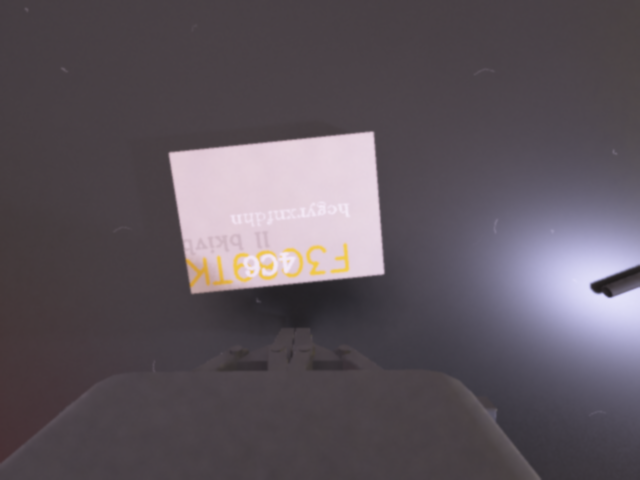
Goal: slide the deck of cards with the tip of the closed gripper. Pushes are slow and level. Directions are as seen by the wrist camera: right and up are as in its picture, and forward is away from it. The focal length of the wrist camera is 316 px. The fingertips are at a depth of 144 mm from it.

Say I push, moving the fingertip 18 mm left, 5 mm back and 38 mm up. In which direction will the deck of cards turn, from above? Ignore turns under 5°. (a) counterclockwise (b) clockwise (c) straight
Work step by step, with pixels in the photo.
The push goes from [295, 337] to [253, 254].
In the photo, it goes mostly up.
The center of mass is at [281, 214].
The push's line passes left of the center of mass.
Pushing up, left of the center of mass, turns it clockwise.
Answer: b
